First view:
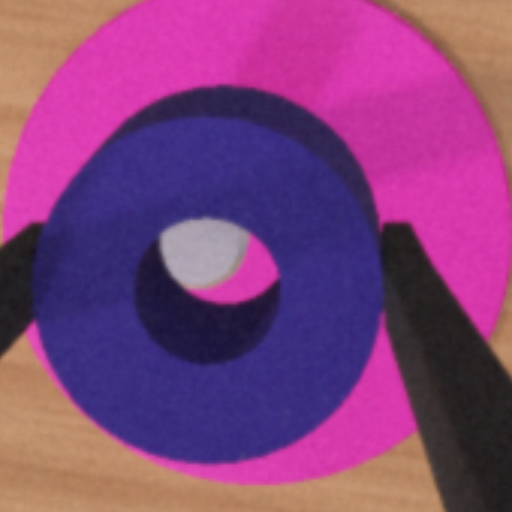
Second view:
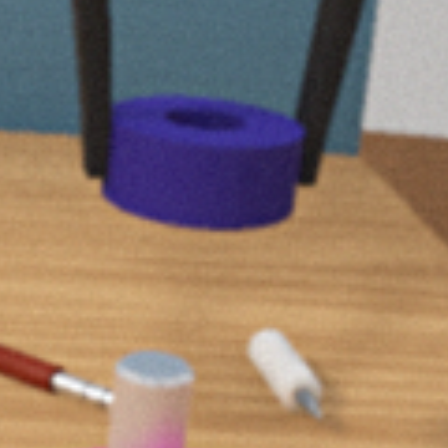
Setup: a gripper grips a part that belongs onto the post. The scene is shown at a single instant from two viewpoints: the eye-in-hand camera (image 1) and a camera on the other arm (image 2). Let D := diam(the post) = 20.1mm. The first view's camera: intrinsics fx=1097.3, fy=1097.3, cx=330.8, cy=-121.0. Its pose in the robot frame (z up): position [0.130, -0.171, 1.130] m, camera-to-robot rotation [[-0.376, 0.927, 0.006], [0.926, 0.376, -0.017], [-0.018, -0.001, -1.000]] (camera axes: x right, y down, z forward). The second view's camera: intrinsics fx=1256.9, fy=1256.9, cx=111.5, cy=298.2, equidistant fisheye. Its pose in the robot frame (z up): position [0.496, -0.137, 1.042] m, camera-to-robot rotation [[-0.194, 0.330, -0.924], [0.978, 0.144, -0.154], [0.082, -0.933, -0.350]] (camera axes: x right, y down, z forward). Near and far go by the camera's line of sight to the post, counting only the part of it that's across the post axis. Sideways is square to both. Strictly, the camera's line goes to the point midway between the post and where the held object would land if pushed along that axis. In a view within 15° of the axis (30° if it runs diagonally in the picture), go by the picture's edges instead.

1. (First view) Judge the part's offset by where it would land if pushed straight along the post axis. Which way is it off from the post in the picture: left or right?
Right
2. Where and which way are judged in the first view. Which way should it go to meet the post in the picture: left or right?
Left
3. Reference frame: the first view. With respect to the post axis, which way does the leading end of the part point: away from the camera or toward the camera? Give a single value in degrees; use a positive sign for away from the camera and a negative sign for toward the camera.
-2
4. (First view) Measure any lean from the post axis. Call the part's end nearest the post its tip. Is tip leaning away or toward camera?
toward
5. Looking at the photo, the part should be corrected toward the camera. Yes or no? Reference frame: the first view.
No
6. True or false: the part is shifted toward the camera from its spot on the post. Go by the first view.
True
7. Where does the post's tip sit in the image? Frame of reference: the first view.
(196,240)
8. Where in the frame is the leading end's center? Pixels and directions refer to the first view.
(225,238)
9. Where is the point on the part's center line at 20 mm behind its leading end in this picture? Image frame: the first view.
(207,290)
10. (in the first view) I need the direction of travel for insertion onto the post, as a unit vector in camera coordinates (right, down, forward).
[0.02, 0.00, 1.00]
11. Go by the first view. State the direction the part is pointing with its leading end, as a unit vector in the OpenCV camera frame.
[0.03, -0.03, 1.00]
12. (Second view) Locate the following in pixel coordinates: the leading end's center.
(197,198)
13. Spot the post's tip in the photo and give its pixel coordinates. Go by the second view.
(155,364)
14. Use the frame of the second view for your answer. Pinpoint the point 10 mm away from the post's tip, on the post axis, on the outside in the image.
(159,327)
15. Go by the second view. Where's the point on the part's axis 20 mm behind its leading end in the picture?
(205,122)
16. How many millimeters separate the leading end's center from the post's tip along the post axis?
40 mm
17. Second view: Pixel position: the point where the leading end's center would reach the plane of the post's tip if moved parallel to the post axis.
(181,343)
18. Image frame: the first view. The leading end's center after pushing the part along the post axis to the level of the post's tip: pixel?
(248,171)
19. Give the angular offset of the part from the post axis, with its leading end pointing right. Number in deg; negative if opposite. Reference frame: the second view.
0
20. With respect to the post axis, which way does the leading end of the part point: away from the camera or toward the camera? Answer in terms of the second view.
Away
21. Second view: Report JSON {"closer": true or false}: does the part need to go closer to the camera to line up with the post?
{"closer": true}
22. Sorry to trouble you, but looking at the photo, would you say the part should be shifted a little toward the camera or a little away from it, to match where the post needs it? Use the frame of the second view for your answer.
toward
